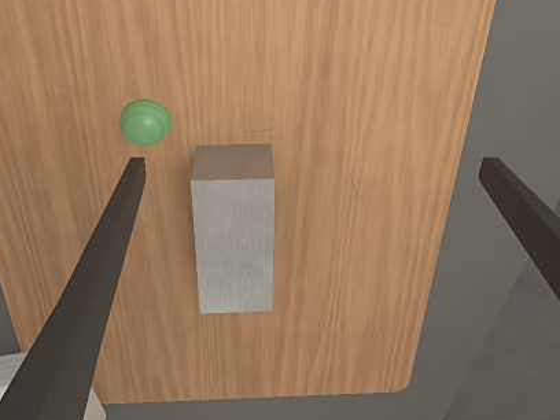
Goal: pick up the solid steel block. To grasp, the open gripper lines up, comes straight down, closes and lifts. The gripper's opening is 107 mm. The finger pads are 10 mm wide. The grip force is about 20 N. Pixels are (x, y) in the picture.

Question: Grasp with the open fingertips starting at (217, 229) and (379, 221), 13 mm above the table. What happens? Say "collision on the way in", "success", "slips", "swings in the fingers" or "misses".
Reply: collision on the way in
